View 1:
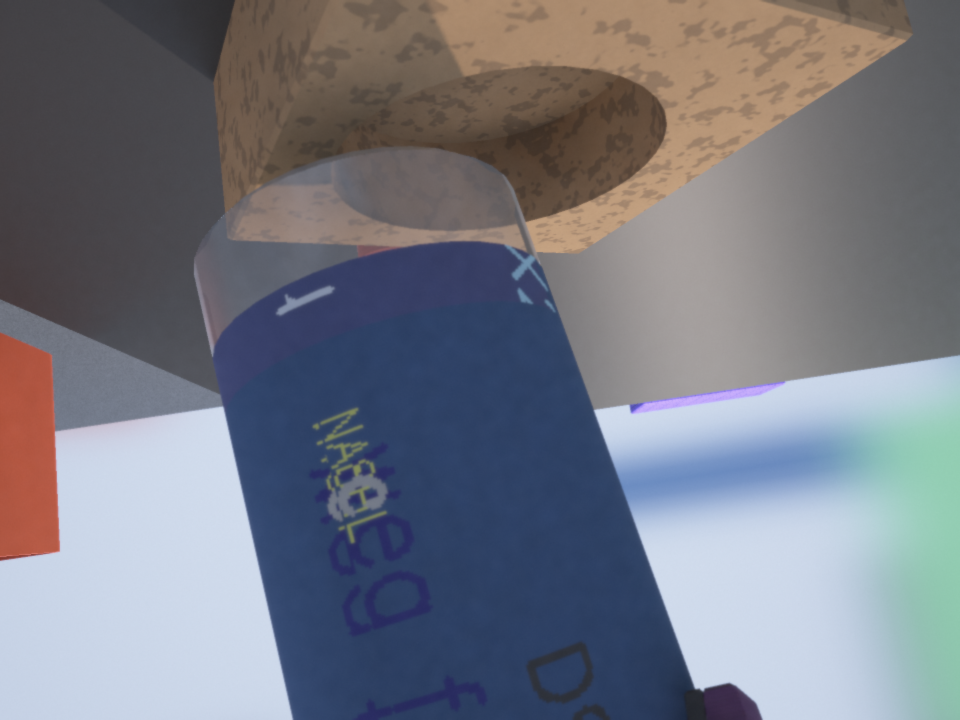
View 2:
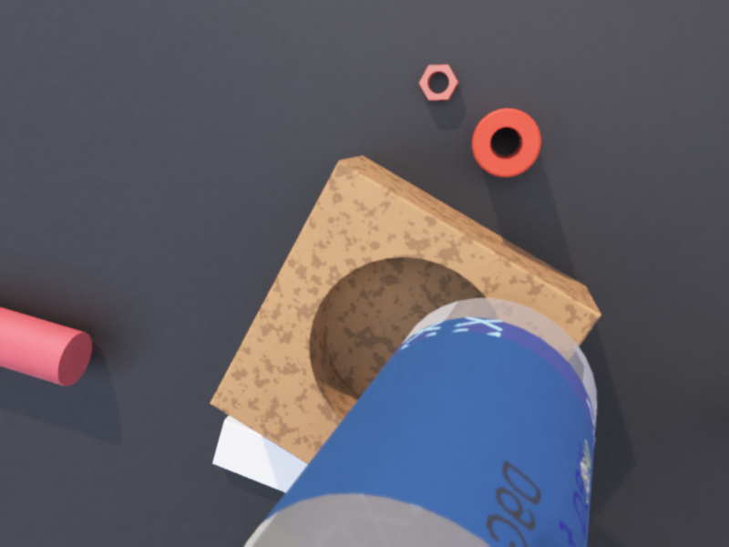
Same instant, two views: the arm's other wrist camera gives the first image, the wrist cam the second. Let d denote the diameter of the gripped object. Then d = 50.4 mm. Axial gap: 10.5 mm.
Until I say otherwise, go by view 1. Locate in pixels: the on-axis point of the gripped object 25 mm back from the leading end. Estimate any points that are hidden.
(402, 384)
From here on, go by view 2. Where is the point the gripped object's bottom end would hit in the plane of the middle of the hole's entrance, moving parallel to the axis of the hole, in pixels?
(492, 374)
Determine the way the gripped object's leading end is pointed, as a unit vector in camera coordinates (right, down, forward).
[0.35, -0.29, 0.89]
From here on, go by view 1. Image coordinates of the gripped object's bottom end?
(359, 238)
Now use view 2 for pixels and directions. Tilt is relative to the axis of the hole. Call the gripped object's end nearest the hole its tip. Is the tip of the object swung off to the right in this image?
Yes.
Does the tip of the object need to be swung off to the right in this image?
No.
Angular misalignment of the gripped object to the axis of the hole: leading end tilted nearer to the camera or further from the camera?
Nearer
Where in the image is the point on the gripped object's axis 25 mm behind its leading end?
(472, 439)
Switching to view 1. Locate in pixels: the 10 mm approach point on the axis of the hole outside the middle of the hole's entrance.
(508, 222)
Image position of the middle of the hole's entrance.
(499, 165)
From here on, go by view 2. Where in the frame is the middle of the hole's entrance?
(405, 354)
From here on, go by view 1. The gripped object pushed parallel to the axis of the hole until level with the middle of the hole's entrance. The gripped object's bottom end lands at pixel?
(351, 176)
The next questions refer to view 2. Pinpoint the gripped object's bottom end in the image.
(492, 389)
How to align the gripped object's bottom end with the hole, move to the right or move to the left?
Left
